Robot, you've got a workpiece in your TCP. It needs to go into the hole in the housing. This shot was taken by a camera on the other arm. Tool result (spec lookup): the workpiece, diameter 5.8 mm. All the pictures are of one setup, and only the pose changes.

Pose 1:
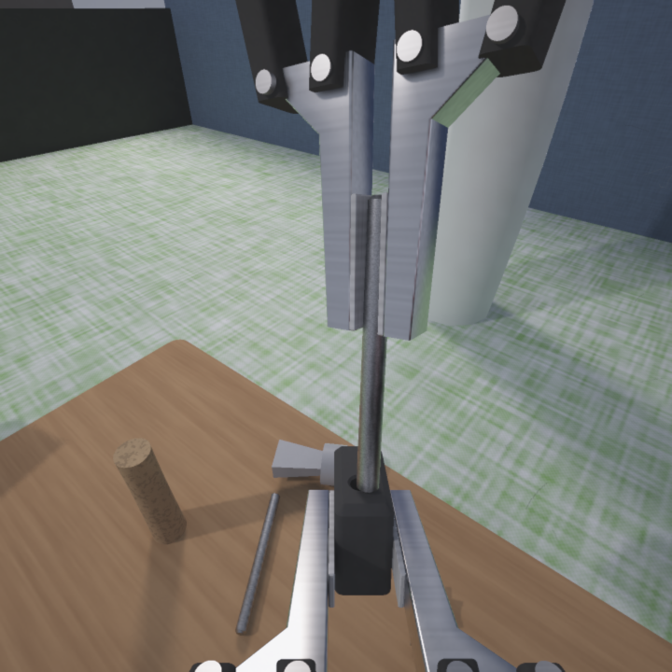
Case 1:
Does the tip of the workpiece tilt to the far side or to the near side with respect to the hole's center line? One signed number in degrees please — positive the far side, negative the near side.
-1
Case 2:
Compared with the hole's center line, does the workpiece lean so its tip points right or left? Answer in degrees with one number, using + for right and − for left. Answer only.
-1
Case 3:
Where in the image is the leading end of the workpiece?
(367, 488)
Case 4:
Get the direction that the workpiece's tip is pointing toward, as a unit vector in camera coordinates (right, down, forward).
[-0.02, 0.97, 0.25]

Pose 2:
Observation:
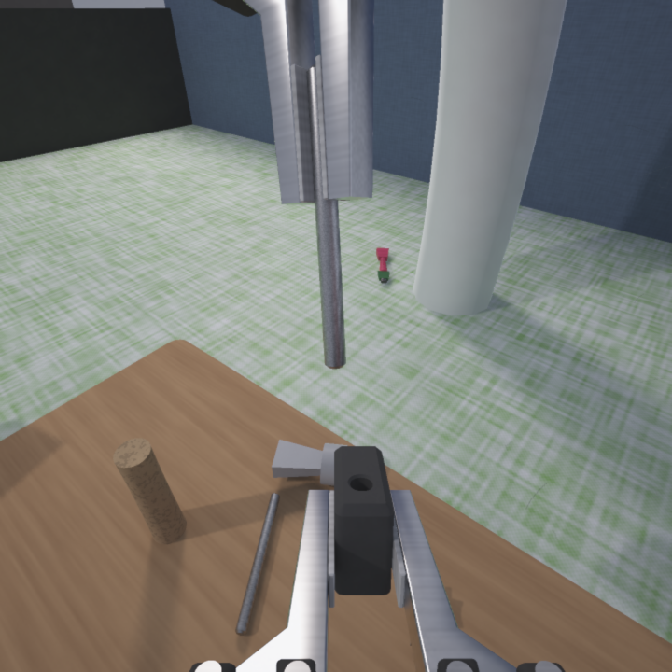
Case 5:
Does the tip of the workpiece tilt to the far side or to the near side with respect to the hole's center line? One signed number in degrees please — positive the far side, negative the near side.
-2
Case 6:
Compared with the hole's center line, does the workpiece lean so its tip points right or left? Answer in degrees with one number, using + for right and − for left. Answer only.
3
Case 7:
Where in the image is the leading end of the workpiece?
(335, 366)
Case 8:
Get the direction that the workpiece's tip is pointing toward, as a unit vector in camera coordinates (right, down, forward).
[0.06, 0.98, 0.21]

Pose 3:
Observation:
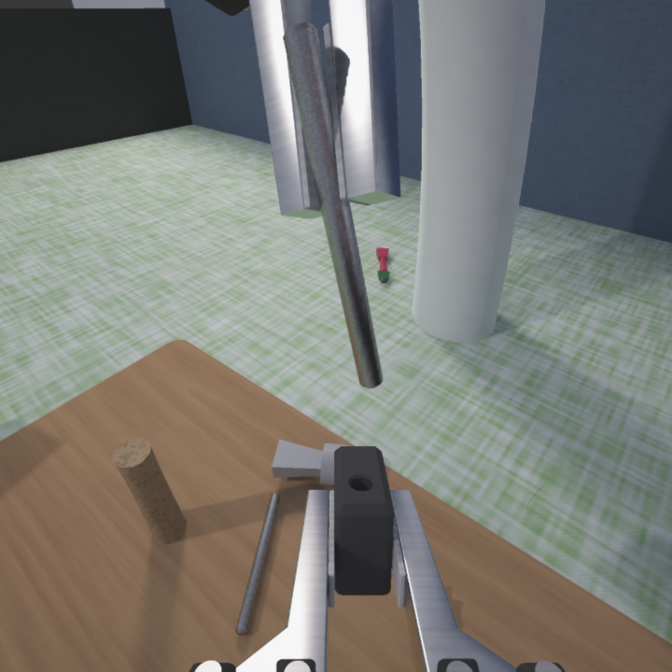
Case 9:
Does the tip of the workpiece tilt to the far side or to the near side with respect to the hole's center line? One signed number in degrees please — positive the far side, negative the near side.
14
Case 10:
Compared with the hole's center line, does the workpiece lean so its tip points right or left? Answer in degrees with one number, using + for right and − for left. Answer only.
11
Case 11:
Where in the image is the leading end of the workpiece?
(371, 383)
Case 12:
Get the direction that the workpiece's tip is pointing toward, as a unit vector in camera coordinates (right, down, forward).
[0.21, 0.87, 0.45]

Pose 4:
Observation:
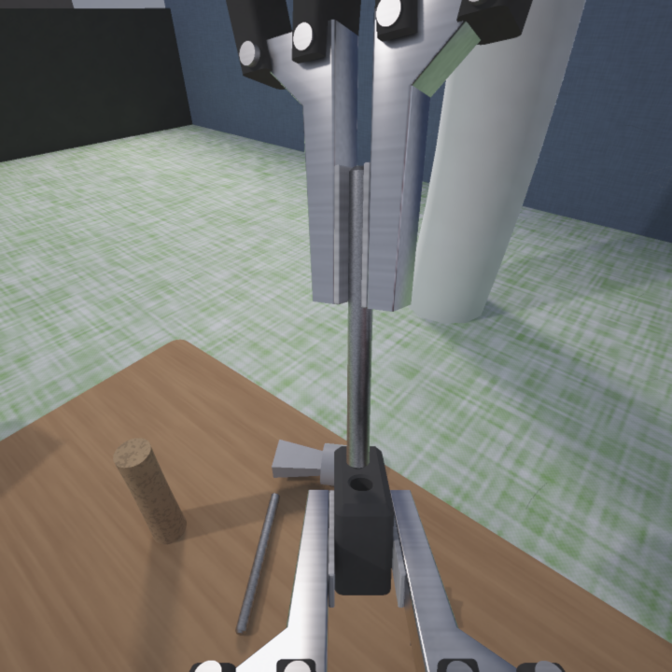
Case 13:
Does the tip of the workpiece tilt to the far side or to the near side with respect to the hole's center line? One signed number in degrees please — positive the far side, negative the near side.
0
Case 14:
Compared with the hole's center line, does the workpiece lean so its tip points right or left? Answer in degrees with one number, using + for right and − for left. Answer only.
0
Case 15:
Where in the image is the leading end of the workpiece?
(357, 464)
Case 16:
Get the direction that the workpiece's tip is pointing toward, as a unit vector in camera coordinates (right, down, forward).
[0.00, 0.97, 0.26]

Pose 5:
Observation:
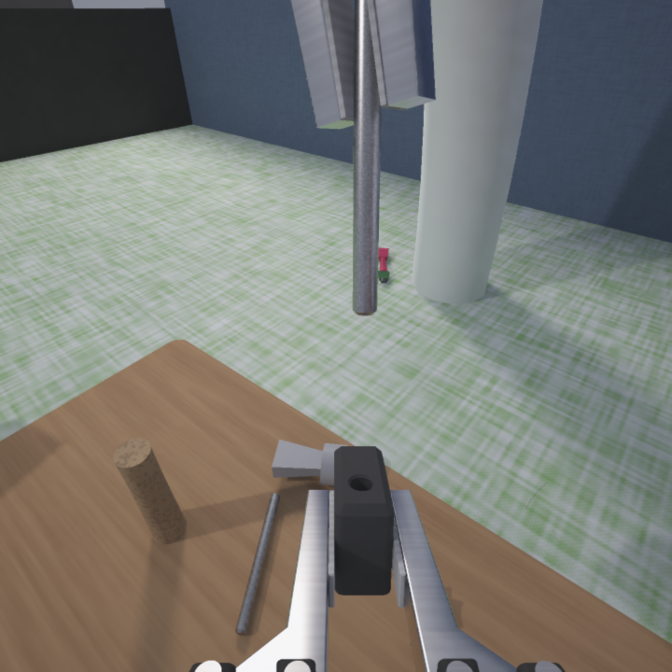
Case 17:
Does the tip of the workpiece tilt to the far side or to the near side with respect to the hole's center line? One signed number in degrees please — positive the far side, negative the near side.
0
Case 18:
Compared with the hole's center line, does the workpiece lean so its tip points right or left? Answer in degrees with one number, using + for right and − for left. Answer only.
0
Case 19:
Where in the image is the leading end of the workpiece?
(364, 314)
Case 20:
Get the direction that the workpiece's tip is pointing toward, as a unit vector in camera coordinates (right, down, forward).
[0.01, 0.97, 0.25]

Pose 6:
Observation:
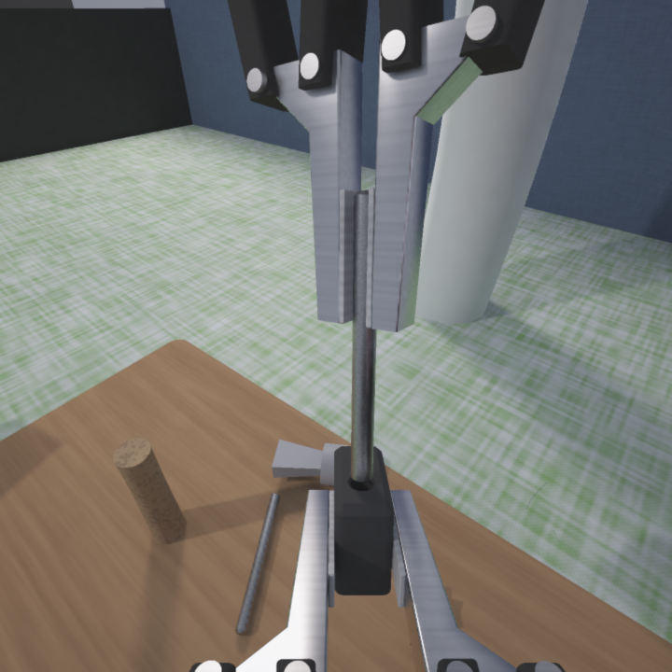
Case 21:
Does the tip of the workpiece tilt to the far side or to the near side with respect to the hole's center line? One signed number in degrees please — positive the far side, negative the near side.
0
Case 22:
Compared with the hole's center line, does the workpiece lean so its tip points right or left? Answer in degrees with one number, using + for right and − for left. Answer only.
0
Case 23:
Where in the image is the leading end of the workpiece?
(361, 478)
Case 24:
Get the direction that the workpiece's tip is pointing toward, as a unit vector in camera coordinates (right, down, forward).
[0.00, 0.97, 0.26]

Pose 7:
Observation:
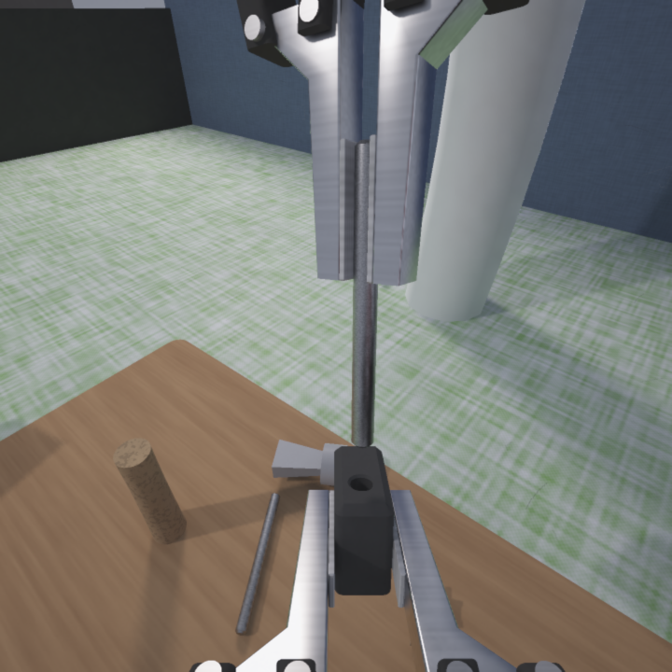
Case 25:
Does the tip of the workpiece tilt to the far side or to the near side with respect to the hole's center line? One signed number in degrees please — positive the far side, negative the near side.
0
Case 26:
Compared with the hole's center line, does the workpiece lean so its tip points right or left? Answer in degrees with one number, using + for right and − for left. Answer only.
0
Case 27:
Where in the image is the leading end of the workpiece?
(362, 444)
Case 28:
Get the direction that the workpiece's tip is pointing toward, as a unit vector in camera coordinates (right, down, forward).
[0.00, 0.97, 0.26]

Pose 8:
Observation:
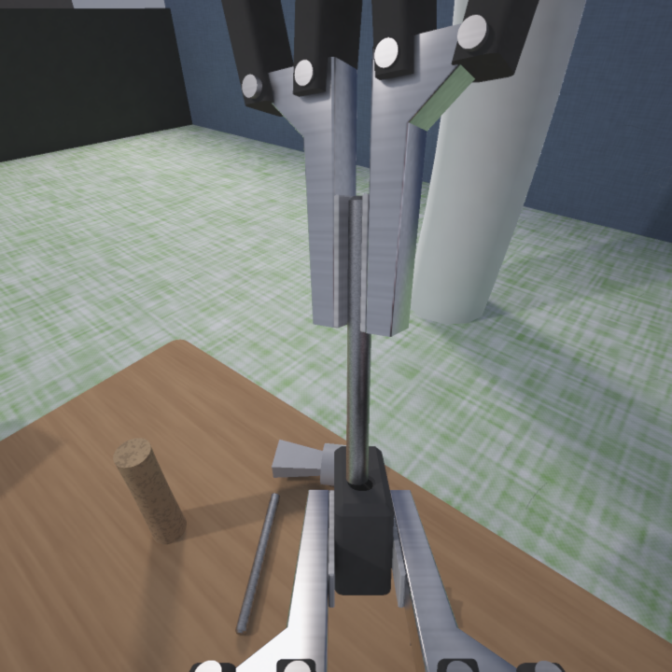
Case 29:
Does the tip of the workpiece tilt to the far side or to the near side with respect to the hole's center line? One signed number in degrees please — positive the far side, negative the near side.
0
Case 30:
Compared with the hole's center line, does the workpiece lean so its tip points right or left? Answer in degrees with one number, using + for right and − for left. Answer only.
0
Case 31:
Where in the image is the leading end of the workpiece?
(356, 481)
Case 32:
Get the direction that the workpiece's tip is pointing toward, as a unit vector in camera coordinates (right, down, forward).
[0.00, 0.97, 0.26]
